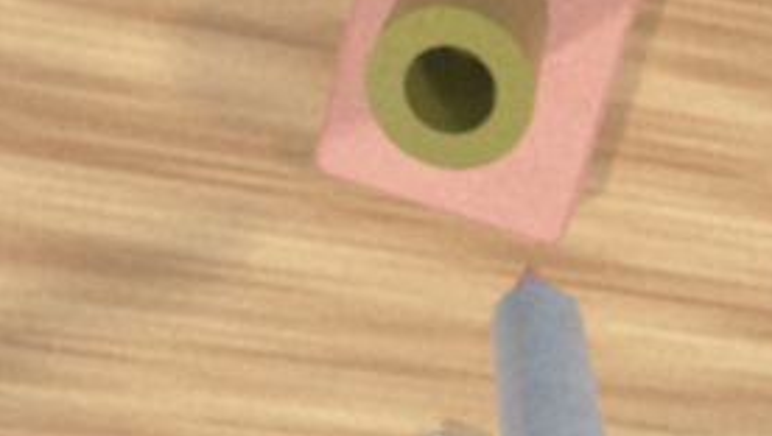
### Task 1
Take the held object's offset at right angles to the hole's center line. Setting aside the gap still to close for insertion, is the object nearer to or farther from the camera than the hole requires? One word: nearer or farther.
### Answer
farther

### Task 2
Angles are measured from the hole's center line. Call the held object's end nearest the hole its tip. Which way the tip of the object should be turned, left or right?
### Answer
It should be turned to the right.

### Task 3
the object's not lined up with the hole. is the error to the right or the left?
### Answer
to the right

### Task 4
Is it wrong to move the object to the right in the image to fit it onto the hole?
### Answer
Yes
